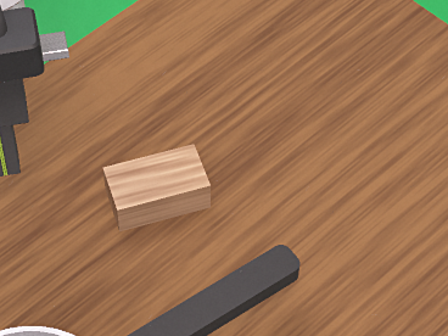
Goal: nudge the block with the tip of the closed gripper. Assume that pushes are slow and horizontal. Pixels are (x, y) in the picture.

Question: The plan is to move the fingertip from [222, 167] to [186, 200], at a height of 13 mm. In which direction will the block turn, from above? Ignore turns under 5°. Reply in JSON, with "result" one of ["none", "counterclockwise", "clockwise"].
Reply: {"result": "clockwise"}
